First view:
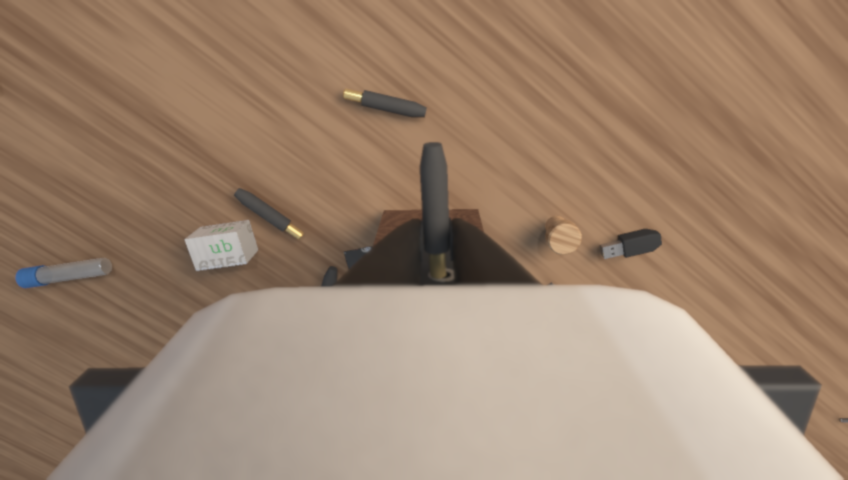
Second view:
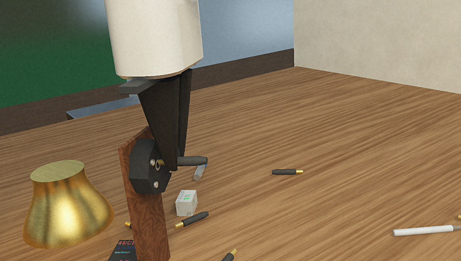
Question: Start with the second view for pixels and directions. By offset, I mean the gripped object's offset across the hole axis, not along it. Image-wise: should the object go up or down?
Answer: Down

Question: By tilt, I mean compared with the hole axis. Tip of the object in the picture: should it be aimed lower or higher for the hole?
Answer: higher

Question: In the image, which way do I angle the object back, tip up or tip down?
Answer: Tip up

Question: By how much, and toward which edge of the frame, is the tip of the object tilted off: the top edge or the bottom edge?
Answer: 5° toward the bottom edge

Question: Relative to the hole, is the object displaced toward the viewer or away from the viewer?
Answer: Away from the viewer
